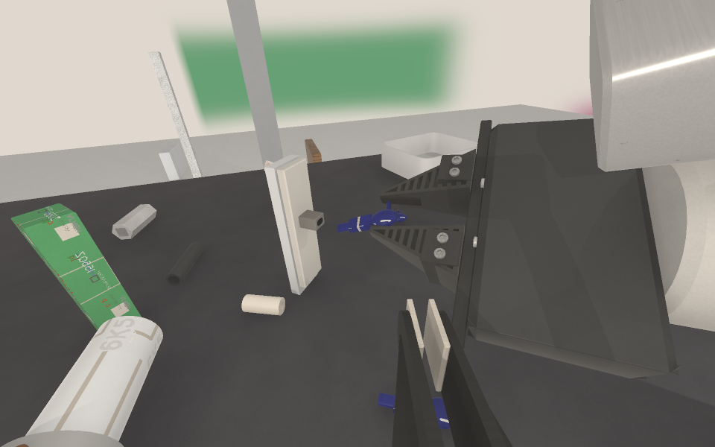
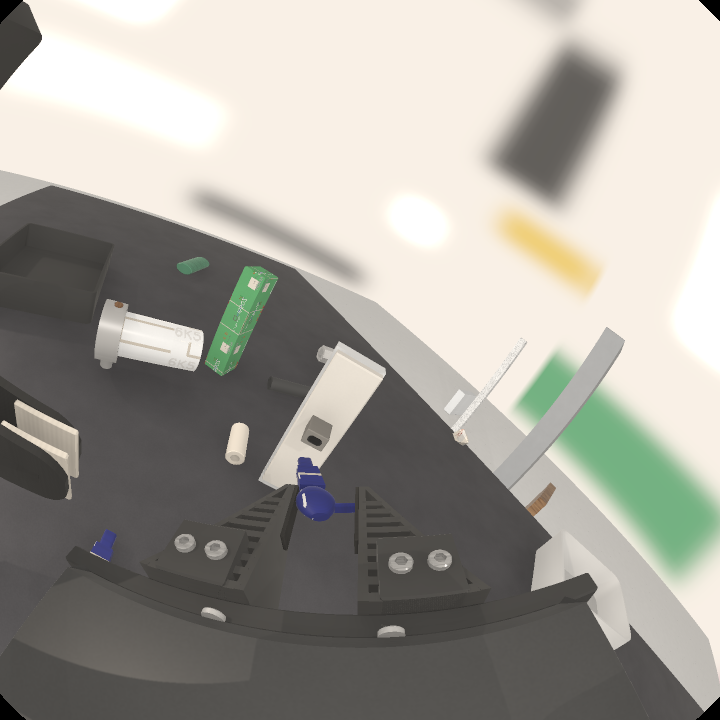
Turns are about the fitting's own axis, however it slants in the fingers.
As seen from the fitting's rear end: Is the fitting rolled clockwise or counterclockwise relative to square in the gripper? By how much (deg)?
11 degrees clockwise
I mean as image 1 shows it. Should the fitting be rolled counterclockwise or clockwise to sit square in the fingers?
counterclockwise
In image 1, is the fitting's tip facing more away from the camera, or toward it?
away
